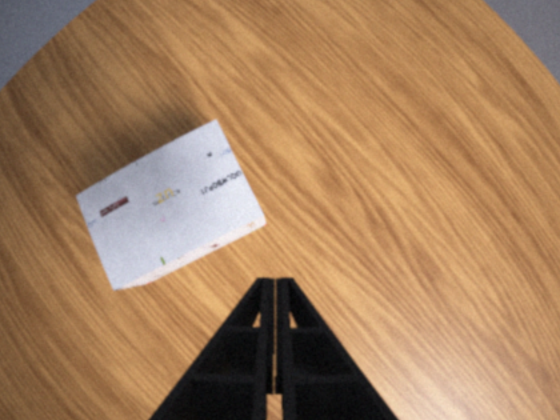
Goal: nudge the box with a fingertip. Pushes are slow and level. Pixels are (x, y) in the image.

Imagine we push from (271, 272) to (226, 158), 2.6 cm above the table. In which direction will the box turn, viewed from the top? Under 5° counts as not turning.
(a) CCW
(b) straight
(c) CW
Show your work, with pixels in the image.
In the image, it goes mostly up.
The center of mass is at (176, 210).
The push's line passes right of the center of mass.
Pushing up, right of the center of mass, turns it counterclockwise.
Answer: a
